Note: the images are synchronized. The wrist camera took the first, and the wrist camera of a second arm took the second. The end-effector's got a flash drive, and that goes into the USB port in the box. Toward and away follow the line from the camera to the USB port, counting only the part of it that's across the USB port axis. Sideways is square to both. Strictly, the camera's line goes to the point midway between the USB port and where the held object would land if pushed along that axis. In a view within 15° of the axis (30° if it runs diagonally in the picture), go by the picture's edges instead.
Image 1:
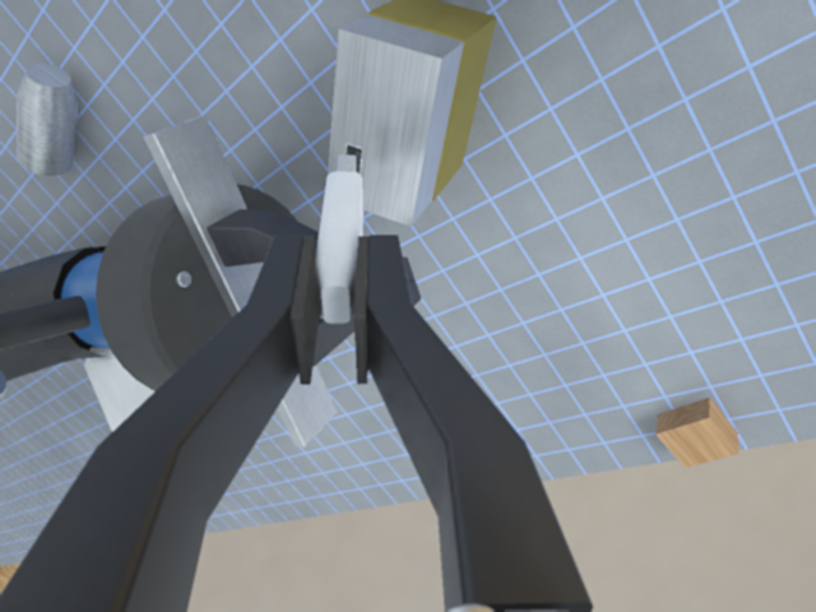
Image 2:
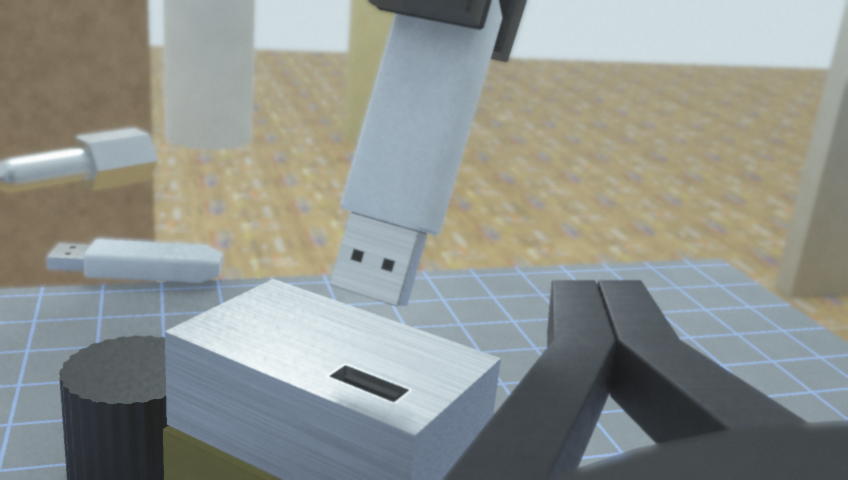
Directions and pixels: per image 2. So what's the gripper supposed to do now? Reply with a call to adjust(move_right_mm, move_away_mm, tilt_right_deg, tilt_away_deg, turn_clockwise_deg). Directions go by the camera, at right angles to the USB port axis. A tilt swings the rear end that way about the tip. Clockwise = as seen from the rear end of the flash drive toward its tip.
adjust(1.1, -5.5, -12, -21, 7)
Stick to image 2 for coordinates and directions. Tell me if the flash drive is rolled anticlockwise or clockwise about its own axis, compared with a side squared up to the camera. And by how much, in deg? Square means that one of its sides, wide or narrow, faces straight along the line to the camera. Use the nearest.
Clockwise, 22 degrees
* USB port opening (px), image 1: (352, 166)
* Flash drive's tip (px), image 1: (347, 175)
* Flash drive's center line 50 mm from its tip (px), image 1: (337, 293)
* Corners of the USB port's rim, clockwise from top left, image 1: (346, 143), (362, 149), (358, 187), (343, 182)
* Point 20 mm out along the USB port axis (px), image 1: (319, 195)
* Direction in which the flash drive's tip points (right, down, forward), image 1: [-0.03, -0.65, 0.76]
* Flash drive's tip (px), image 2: (367, 296)
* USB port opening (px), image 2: (368, 383)
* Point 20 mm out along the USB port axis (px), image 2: (377, 264)
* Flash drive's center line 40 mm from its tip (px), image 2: (438, 50)
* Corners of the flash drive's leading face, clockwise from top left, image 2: (328, 285), (340, 286), (407, 307), (397, 307)
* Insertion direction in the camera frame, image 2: [-0.08, 0.93, 0.36]
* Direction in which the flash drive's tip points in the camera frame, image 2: [-0.28, 0.96, -0.01]
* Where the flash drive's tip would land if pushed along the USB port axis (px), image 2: (363, 364)
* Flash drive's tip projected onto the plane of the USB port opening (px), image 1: (366, 158)
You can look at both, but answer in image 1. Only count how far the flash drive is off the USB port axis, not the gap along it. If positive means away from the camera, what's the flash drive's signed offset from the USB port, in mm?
-6 mm
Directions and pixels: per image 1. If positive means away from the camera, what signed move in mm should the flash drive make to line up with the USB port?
+6 mm
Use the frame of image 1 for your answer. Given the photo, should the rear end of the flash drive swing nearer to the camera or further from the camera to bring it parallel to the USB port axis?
Further
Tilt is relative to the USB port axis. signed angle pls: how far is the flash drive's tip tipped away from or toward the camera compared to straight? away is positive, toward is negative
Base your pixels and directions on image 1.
+15°
